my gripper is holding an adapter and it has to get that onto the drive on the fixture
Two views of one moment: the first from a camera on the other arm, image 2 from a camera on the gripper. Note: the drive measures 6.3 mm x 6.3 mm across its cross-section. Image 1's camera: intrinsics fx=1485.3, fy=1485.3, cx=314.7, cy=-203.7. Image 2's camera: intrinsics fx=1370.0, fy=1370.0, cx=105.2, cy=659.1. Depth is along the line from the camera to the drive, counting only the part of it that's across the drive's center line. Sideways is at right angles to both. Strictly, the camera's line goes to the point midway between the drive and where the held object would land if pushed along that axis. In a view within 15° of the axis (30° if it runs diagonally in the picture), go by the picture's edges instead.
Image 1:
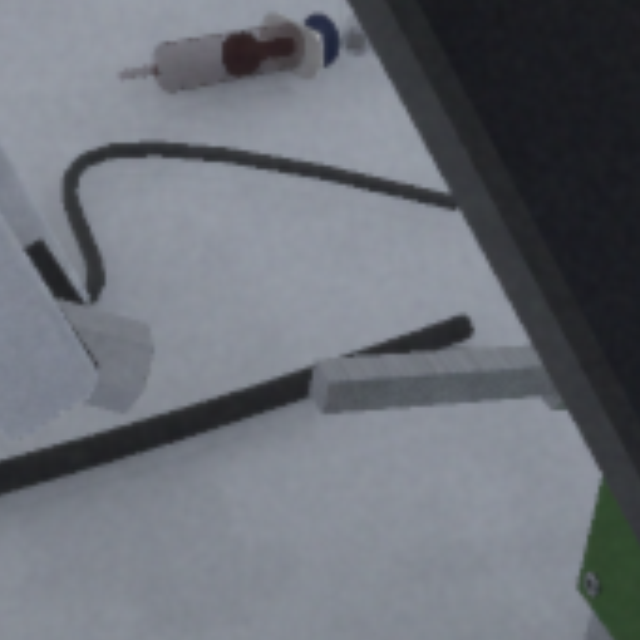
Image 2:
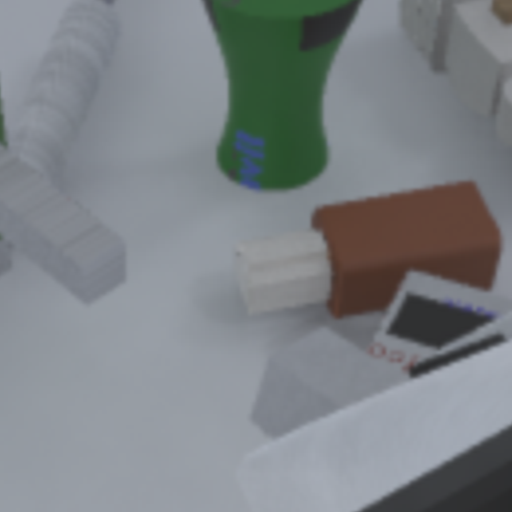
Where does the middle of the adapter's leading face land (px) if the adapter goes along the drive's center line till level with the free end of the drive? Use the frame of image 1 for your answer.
[325, 356]

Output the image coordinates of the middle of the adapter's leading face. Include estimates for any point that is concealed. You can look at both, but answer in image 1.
[138, 368]

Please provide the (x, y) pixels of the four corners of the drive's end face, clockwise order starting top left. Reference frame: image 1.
[315, 358], [329, 380], [322, 416], [309, 392]

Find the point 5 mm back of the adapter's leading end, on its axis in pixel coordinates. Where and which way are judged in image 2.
[331, 408]

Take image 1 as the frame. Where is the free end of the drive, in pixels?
[319, 386]

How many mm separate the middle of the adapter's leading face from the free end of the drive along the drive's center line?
31.4 mm

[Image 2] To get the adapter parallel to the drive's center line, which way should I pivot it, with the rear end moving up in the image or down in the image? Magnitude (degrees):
1.7 degrees down

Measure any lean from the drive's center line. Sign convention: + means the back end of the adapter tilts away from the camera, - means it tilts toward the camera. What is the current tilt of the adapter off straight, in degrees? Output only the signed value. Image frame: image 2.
-16.6

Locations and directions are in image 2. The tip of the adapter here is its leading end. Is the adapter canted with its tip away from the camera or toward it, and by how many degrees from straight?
Tip away from the camera, 16.6°

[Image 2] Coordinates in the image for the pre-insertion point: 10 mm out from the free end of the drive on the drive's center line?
[161, 319]

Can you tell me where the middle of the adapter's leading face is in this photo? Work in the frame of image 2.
[301, 387]

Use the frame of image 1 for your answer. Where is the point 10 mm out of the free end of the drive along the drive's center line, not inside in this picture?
[261, 391]

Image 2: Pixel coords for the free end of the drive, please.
[104, 273]

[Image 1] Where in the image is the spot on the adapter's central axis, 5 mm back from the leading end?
[108, 360]

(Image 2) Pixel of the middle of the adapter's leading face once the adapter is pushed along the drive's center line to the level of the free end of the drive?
[104, 232]

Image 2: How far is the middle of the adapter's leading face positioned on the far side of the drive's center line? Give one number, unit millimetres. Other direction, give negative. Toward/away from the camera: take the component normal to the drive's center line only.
-4.6

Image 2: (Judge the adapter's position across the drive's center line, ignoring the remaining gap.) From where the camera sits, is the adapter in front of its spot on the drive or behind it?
in front
